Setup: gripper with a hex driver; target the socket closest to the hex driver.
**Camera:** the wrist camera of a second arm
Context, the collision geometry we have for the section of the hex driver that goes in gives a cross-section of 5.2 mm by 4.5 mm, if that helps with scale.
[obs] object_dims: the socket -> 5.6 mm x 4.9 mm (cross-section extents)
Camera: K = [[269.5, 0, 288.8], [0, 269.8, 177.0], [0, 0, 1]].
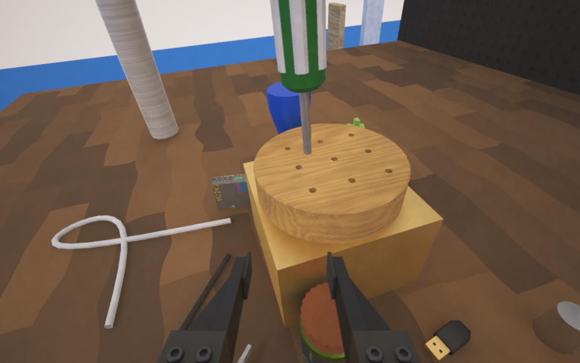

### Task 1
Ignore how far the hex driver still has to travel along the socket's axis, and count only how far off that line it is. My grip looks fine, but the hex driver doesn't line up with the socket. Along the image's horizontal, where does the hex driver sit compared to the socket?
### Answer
To the left of it.
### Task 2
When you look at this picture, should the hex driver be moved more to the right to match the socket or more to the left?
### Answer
right
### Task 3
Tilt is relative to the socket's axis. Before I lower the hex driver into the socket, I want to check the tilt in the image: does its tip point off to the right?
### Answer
Yes
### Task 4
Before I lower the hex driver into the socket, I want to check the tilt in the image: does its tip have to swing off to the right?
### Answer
No
